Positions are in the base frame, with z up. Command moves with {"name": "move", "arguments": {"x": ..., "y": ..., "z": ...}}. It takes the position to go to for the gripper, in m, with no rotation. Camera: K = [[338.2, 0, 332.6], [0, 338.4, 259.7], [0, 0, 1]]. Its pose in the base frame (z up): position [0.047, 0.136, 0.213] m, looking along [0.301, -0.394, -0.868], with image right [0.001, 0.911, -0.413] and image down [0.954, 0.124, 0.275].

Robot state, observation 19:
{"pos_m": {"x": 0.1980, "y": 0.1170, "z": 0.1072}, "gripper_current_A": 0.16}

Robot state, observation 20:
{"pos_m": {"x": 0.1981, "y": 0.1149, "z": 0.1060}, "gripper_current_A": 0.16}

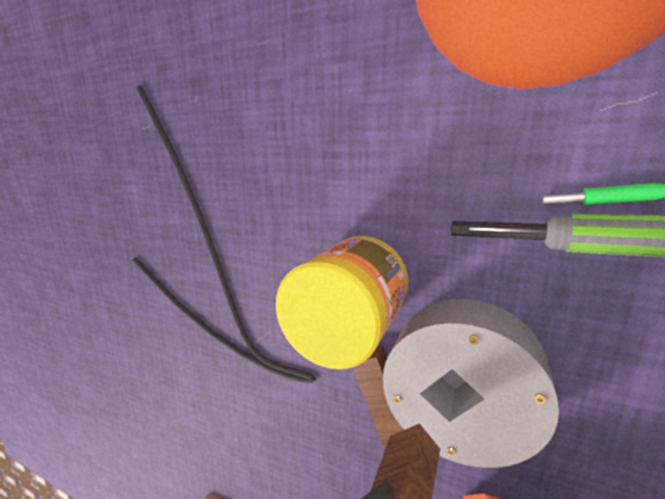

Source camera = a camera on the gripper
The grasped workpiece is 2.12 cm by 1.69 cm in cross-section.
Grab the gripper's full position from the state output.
{"x": 0.1981, "y": 0.1149, "z": 0.1060}
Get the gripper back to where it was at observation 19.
{"name": "move", "arguments": {"x": 0.1980, "y": 0.1170, "z": 0.1072}}
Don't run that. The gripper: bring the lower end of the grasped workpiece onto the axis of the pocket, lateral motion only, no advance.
{"name": "move", "arguments": {"x": 0.1847, "y": 0.1292, "z": 0.1060}}
